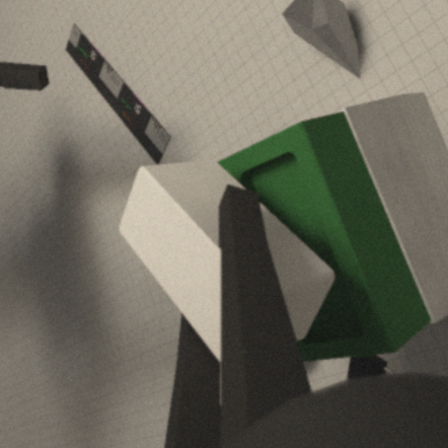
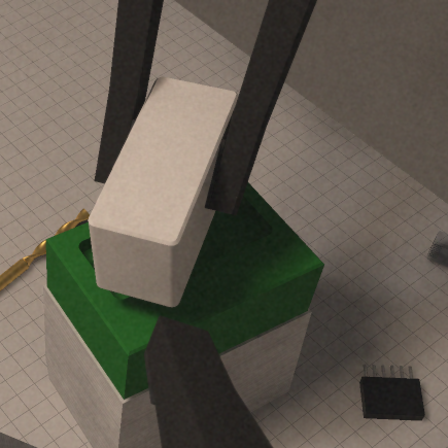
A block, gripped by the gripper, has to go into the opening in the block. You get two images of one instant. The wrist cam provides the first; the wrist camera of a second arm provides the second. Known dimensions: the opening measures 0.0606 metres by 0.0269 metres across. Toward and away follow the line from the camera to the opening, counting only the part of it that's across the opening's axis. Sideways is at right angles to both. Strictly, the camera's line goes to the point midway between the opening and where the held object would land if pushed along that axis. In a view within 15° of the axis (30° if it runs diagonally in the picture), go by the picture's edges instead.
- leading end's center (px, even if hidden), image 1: (254, 241)
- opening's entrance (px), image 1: (297, 248)
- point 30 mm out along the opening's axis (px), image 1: (236, 278)
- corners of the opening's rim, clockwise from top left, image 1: (238, 173), (292, 149), (366, 336), (302, 344)
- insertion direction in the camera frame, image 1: [0.69, -0.11, 0.71]
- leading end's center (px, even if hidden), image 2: (167, 222)
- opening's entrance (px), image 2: (176, 237)
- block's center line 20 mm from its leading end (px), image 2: (166, 179)
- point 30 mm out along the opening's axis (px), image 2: (186, 171)
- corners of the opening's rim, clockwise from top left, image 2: (75, 243), (229, 180), (276, 231), (117, 301)
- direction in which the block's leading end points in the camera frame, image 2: [0.08, 0.54, 0.84]
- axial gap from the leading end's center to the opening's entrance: 14.3 mm
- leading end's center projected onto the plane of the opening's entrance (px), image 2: (163, 252)
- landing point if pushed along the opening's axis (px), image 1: (282, 229)

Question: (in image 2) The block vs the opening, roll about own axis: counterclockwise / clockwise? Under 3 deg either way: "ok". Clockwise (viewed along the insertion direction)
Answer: counterclockwise

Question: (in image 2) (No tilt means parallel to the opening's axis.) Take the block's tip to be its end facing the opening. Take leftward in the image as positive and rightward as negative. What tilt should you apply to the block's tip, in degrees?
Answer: 5°

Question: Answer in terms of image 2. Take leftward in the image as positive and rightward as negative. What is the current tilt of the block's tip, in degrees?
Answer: -5°

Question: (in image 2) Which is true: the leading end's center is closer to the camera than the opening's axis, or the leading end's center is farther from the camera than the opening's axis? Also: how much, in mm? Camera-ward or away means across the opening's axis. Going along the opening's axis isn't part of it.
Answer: 7.2 mm closer

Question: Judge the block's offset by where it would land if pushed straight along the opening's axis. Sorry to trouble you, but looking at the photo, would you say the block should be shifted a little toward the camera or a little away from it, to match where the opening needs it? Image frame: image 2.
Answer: away

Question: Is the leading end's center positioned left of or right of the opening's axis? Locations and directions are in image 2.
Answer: left

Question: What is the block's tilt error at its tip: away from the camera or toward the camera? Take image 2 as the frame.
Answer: The tip is off by 5° away from the camera.

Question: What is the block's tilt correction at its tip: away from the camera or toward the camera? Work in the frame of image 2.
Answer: The tip needs 5° toward the camera.
